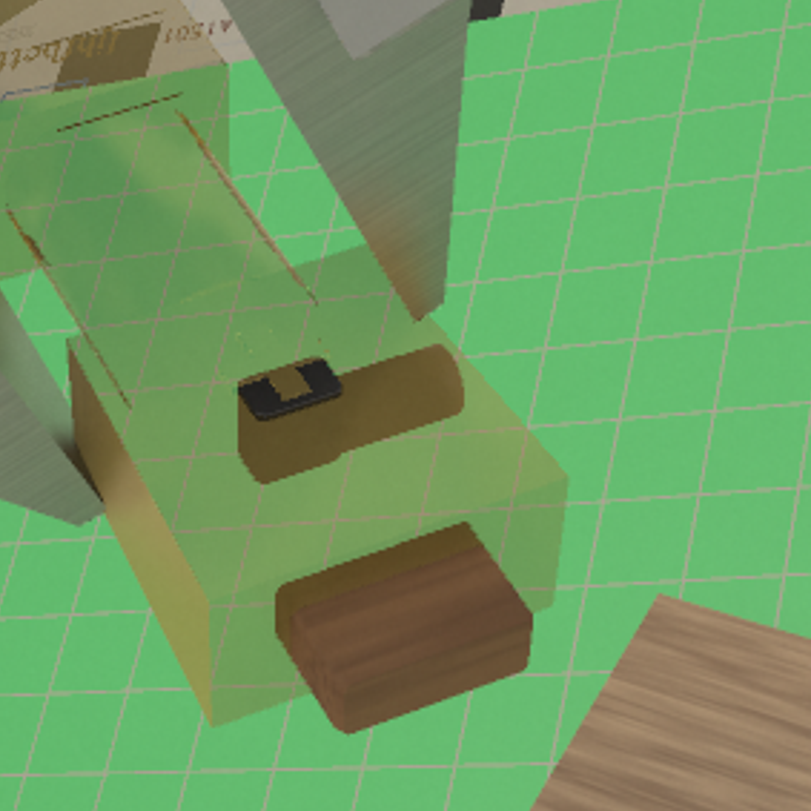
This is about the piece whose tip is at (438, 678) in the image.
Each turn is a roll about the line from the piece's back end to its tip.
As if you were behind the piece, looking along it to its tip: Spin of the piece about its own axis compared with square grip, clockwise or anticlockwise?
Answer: Anticlockwise
